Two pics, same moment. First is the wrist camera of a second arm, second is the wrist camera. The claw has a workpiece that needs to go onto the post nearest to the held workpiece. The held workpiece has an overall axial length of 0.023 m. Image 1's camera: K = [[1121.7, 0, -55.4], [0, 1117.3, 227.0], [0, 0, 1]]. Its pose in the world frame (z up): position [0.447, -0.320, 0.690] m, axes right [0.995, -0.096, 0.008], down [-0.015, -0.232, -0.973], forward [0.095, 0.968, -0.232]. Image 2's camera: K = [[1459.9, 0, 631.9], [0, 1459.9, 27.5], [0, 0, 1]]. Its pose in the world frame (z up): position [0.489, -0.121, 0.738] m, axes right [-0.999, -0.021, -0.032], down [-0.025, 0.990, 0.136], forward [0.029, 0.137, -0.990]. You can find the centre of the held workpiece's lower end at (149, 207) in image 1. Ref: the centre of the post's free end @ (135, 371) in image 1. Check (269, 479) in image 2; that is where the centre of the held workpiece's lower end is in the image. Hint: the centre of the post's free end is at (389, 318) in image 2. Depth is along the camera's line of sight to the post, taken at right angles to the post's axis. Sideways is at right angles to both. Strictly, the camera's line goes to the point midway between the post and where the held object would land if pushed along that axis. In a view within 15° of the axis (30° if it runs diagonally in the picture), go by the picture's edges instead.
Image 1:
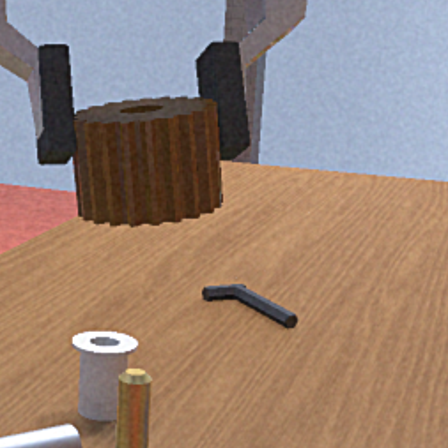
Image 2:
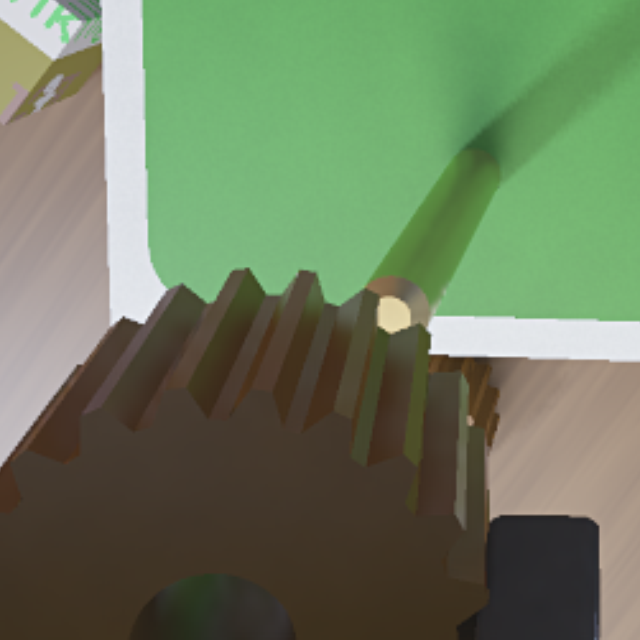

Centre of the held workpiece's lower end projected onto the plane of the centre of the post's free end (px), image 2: (379, 304)

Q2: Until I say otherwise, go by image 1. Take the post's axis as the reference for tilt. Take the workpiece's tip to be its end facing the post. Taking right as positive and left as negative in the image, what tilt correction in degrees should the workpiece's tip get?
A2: -7°

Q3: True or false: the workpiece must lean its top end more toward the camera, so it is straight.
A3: False

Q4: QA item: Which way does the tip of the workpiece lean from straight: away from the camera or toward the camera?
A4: The tip leans 2° away from the camera.

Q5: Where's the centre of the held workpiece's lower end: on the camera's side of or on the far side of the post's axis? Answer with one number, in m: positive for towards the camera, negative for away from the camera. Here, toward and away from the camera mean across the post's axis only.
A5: +0.0012

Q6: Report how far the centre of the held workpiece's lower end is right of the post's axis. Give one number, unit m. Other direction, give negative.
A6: +0.0014

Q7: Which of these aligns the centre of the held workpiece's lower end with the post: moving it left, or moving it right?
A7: Left
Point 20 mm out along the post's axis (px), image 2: (345, 391)
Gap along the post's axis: 0.0412 m
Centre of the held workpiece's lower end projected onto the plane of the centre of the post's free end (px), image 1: (141, 373)
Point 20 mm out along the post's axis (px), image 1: (139, 292)
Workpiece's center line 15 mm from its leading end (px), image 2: (236, 580)
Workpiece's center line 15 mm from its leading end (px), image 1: (144, 144)

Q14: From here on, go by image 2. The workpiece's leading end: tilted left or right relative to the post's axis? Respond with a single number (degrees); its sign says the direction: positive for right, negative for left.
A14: -7

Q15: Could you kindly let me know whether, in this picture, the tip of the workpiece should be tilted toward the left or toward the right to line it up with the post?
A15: The tip should be tilted toward the right.
